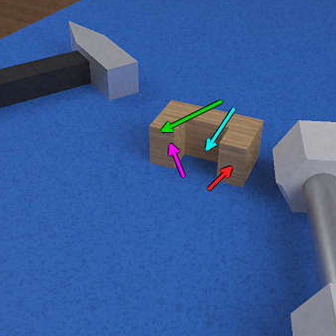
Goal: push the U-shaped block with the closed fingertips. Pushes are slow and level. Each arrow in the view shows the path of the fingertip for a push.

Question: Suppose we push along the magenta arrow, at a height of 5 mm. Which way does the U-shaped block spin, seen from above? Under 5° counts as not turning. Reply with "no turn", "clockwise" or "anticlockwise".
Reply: clockwise
